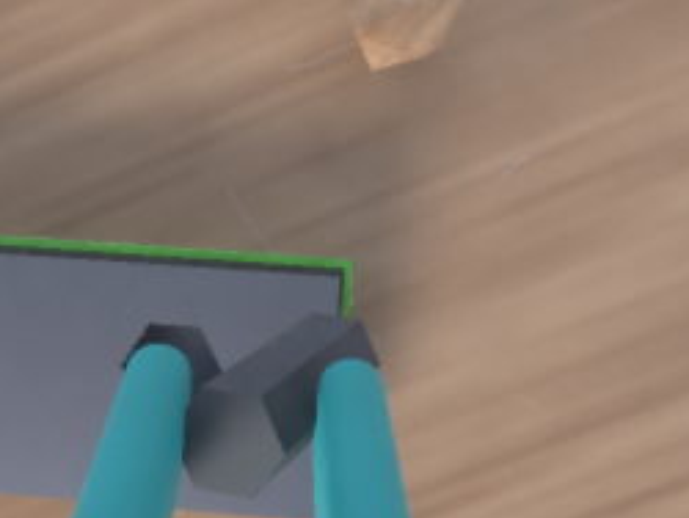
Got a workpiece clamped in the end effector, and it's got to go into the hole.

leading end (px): [332, 357]
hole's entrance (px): [172, 369]
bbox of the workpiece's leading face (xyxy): [288, 313, 378, 400]
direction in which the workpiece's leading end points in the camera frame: [0.35, -0.24, 0.91]
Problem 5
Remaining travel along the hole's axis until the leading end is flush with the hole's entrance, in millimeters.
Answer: Can't tell exactly from nearly end-on: probably 11 to 30 mm. A look from the side would settle it.
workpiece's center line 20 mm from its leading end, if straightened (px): [324, 381]
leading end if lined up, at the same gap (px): [151, 386]
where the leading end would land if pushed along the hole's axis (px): [338, 342]
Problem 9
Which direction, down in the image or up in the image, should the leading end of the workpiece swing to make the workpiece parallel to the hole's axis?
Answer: down
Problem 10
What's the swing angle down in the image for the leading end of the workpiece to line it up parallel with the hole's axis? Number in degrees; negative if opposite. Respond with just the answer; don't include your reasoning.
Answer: 6
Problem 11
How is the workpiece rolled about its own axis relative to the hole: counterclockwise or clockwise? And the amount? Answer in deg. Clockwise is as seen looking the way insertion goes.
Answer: 2° clockwise
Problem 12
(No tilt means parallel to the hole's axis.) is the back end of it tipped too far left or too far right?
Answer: left
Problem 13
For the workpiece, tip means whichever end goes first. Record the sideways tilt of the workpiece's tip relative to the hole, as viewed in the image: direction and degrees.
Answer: Right, 13°
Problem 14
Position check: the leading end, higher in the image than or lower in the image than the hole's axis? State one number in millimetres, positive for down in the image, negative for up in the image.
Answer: -4
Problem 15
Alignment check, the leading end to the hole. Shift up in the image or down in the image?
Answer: down
